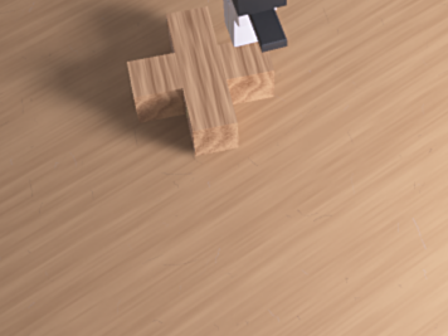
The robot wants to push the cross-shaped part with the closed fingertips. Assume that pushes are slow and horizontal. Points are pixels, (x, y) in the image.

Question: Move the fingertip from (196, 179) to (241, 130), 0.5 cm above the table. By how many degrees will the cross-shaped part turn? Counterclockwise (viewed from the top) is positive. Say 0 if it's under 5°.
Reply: 23
